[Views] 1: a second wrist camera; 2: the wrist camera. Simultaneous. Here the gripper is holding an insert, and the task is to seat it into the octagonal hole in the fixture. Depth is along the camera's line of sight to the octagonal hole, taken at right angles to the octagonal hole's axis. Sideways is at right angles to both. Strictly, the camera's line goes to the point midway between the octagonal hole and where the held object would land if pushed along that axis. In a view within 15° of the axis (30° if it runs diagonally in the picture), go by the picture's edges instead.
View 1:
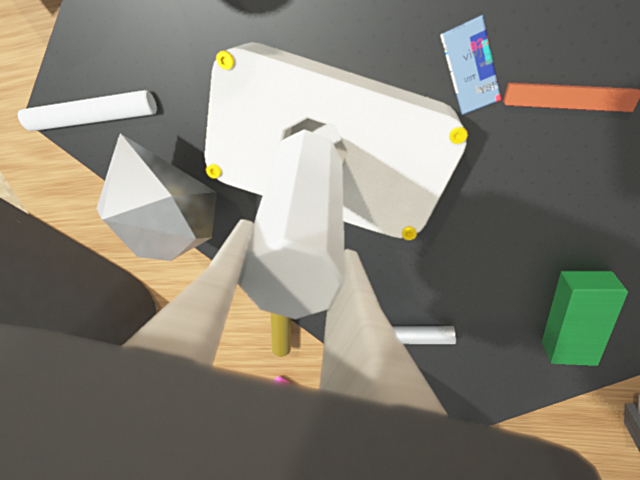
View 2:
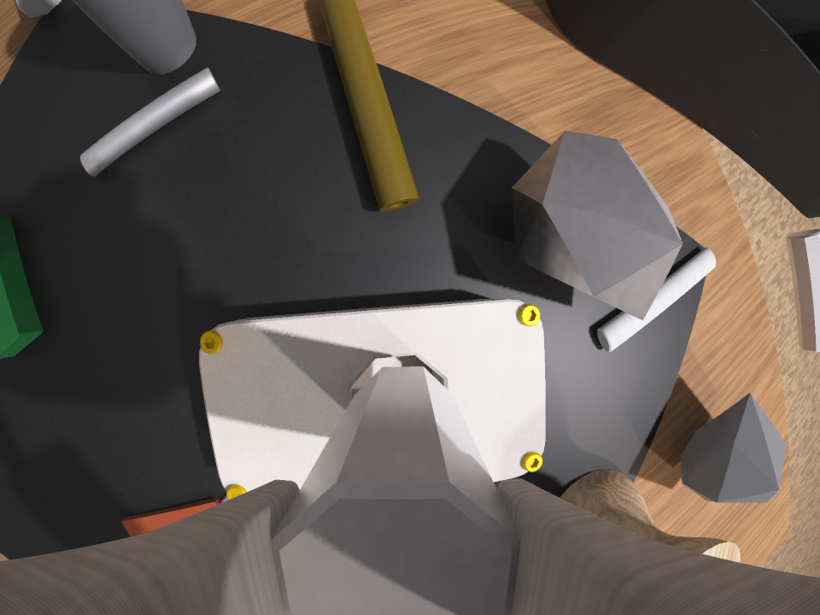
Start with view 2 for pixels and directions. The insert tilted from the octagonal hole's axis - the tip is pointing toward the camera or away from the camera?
Away
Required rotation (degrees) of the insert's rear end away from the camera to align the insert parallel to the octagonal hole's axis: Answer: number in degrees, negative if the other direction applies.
+4
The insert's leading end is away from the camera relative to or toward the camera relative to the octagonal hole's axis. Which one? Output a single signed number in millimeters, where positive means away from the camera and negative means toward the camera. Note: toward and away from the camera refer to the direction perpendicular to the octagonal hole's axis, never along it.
0
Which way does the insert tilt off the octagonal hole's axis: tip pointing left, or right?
Right
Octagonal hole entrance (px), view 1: (312, 153)
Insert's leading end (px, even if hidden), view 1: (307, 162)
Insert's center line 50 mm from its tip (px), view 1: (297, 233)
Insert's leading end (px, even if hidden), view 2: (403, 413)
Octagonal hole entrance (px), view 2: (399, 403)
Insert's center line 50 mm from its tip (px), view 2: (399, 497)
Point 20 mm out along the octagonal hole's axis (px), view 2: (408, 424)
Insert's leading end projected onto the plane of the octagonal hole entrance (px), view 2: (399, 403)
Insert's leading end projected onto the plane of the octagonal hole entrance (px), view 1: (312, 153)
